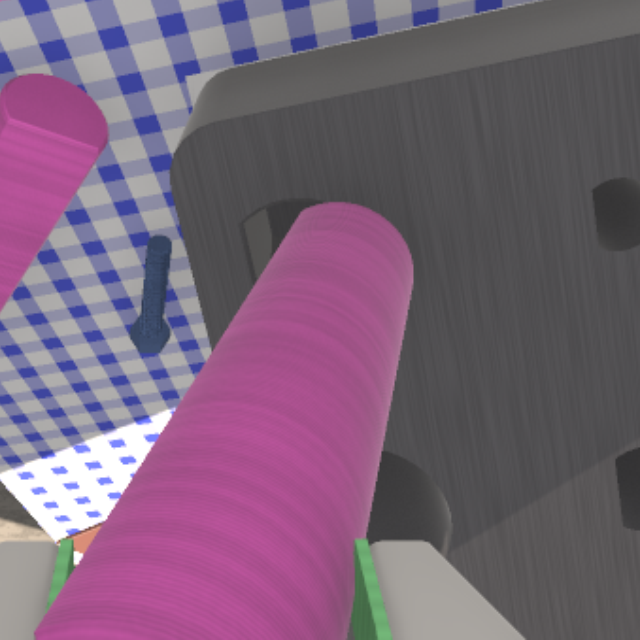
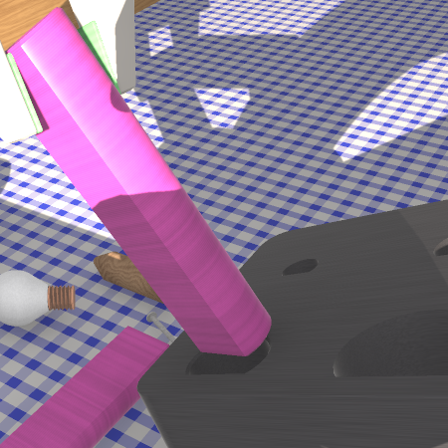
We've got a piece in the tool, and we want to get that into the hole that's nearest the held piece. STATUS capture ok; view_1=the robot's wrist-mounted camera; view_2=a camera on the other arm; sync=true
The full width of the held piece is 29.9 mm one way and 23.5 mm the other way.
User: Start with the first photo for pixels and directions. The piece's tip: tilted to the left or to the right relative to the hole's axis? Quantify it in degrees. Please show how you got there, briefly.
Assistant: Tip at [340, 269]
50 mm back along its center line: [297, 376]
If it were straight, that would be at [359, 392]
The difference has a component of 60.4 px to the left
At about 6.39 px/mm, that's 60.4 / 6.39 = 9.5 mm
Its back end leans asin(9.5 / 50) = 11° that way, so its tip points to the right
Answer: 11° right
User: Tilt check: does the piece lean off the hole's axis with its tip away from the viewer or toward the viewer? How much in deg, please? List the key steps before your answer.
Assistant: Tip at [340, 269]
50 mm back along its center line: [297, 376]
If it were straight, that would be at [359, 392]
The difference has a component of 17.0 px toward the viewer
At about 5.65 px/mm, that's 17.0 / 5.65 = 3.0 mm
Its back end leans asin(3.0 / 50) = 3° that way, so its tip points away from the viewer
Answer: 3° away
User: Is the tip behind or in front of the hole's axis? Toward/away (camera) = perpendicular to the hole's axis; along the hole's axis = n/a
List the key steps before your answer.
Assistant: The first photo: tip at [340, 269], hole at [299, 272]
The second photo: tip at [236, 339], hole at [227, 357]
Let g be the gap along the axis, d the offset away from the first photo's camera, and s the offset to the right in the first photo
s ≈ 8.7 mm
In the first photo it looks -0.4 mm out along the axis: 0.39 g + 0.92 d - 0.05 s = -0.4
In the second photo it looks 4.8 mm out along the axis: 0.89 g - 0.33 d + 0.31 s = 4.8
Solving: g = 2.1 mm, d = -0.8 mm
Answer: In front
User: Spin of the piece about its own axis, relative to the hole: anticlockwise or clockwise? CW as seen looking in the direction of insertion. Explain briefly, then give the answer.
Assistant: Across its tip, its midline runs from [290, 264] to [392, 274]
Matched to the hole, that would run from [291, 275] to [391, 263]
So it's rolled about 13° clockwise
Answer: Clockwise
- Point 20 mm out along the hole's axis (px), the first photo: [300, 313]
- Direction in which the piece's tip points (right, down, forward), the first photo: [0.28, -0.26, 0.93]
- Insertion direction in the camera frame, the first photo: [0.09, -0.30, 0.95]
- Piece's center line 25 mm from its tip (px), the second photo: [201, 291]
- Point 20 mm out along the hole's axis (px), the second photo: [206, 312]
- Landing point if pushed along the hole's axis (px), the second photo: [238, 344]
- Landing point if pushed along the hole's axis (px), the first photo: [340, 265]
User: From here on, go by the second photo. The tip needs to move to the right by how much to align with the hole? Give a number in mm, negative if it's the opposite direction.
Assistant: -5.7
